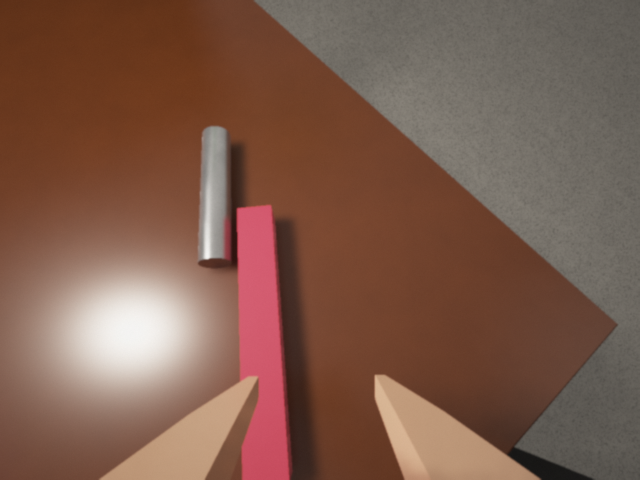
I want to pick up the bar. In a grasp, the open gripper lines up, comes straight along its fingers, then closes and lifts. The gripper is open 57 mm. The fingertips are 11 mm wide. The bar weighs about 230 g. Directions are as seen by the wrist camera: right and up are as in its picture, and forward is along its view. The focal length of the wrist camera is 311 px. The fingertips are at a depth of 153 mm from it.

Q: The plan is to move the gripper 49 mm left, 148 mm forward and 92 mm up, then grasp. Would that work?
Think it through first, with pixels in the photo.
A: Open fingertips: (237, 219) and (296, 219)
Their height above the table: 43 mm
Way in: clear.
Between the pads: nothing. They close 11 mm short of it.
Answer: No

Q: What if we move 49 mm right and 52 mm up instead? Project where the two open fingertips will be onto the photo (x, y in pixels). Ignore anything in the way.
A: (358, 280) and (474, 279)

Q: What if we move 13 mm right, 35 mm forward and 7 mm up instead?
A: (292, 347) and (386, 347)

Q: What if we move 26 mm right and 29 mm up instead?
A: (312, 327) and (428, 326)

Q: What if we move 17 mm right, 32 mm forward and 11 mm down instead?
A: (297, 379) and (393, 378)

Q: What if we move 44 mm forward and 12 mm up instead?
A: (272, 335) and (362, 334)

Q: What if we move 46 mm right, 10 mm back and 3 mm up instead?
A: (354, 392) and (477, 391)

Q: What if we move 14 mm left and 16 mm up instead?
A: (231, 355) and (347, 354)

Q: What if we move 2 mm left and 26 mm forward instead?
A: (263, 365) and (362, 364)
